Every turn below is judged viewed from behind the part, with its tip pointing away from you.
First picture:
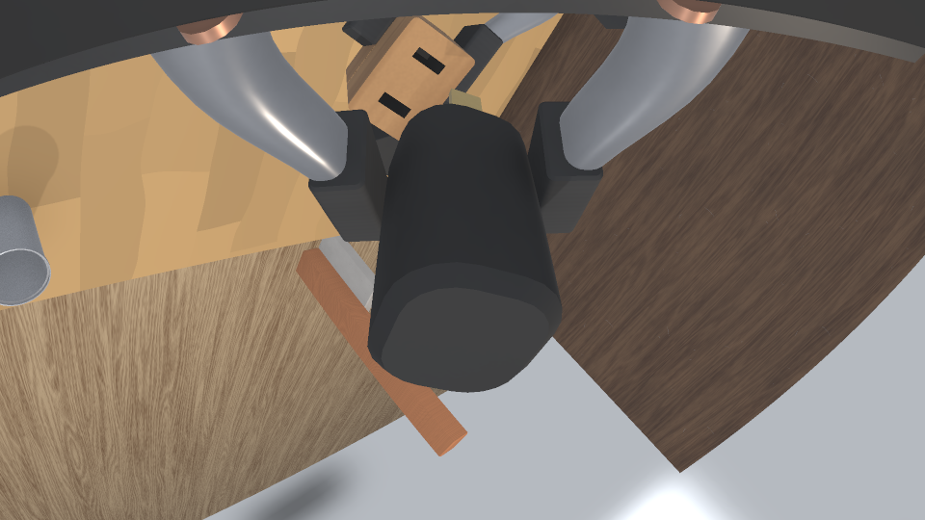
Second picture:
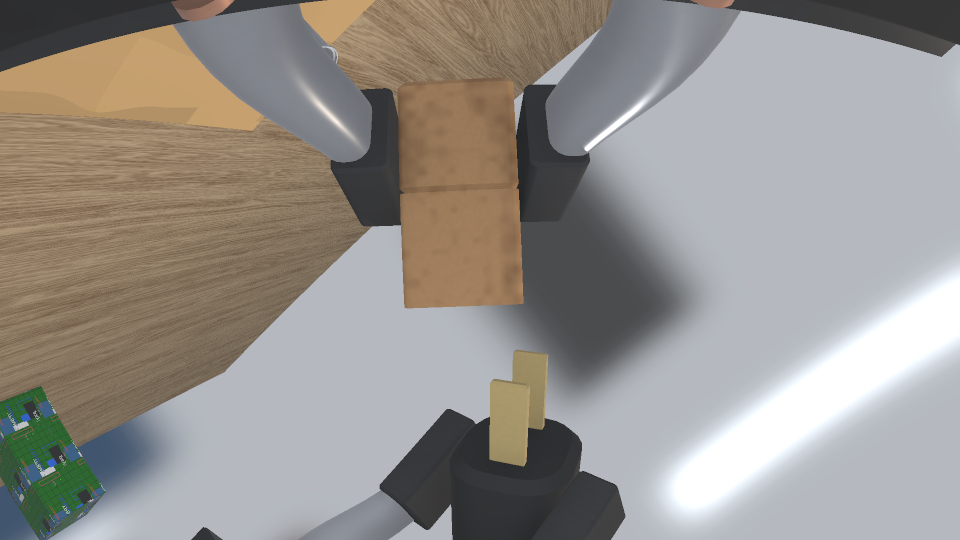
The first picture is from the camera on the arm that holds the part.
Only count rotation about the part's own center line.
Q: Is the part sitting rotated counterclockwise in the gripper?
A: No

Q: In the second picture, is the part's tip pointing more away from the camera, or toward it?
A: Toward

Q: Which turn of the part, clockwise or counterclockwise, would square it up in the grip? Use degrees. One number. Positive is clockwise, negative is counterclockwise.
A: -23
